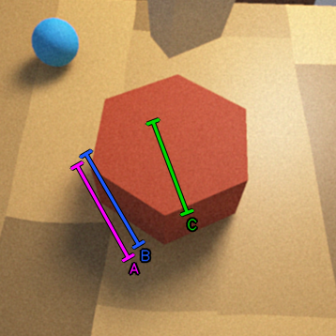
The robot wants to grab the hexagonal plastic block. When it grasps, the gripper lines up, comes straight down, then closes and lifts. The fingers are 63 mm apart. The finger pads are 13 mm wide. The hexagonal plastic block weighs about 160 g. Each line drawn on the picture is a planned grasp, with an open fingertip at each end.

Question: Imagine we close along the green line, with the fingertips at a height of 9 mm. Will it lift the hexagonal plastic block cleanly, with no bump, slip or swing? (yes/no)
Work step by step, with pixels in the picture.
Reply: Open fingertips: (152, 121) and (187, 212)
Way in: a finger hits the hexagonal plastic block at (161, 88).
Answer: no
